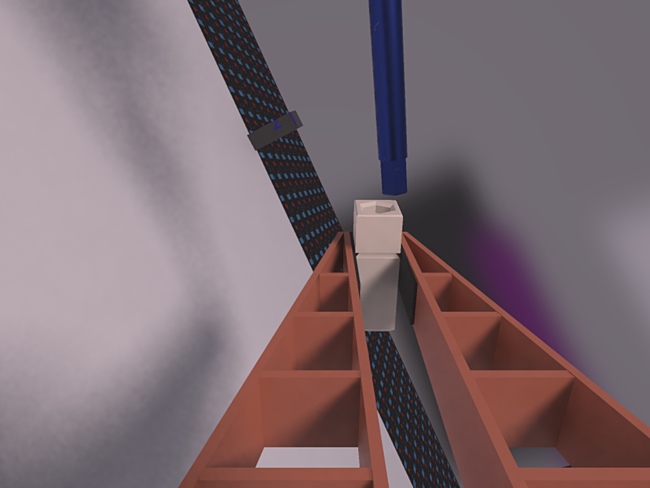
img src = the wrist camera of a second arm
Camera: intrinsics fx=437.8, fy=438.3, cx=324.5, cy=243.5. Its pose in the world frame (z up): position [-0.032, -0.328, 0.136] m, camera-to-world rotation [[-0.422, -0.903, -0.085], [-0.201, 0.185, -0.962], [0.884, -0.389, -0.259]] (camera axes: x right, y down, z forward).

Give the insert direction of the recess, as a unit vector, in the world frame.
[-0.86, -0.21, -0.46]

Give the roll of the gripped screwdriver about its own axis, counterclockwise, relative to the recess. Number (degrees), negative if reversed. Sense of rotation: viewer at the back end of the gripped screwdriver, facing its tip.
-6

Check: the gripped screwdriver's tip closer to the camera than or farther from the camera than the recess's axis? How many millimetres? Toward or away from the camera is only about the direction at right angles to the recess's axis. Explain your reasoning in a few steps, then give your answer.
Tip at (394, 192), recess at (377, 207)
Gap along the axis ≈ 1.7 mm
Pushed straight in, it lands at (394, 198)
Its miss has a component of 9.8 px farther from the camera
Scale that way ≈ 1.09 px/mm
Offset = 9.8 / 1.09 = 9.0 mm
Final answer: farther, 9.0 mm

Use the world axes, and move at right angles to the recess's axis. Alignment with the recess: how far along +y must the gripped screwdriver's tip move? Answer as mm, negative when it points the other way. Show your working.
Move right ≈ -4.5 mm, along [-0.46, -0.06, 0.89]
Move farther from the camera ≈ -9.0 mm, along [0.21, -0.98, 0.04]
y: -4.5 × -0.06 + -9.0 × -0.98 = 9.1 mm
Final answer: 9.1

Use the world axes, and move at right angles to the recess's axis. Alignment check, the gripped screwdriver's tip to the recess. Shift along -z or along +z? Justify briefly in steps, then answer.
Move right ≈ -4.5 mm, along [-0.46, -0.06, 0.89]
Move farther from the camera ≈ -9.0 mm, along [0.21, -0.98, 0.04]
z: -4.5 × 0.89 + -9.0 × 0.04 = -4.4 mm
Final answer: -z

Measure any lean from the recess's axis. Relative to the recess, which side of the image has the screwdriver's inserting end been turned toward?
Right

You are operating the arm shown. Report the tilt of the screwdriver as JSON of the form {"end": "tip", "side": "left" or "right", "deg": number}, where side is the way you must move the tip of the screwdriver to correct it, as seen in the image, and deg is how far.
{"end": "tip", "side": "left", "deg": 6}

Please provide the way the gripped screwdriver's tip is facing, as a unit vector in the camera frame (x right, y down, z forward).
[0.11, 0.92, 0.38]

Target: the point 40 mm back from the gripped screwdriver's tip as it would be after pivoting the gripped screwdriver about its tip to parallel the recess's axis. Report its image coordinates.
(404, 38)
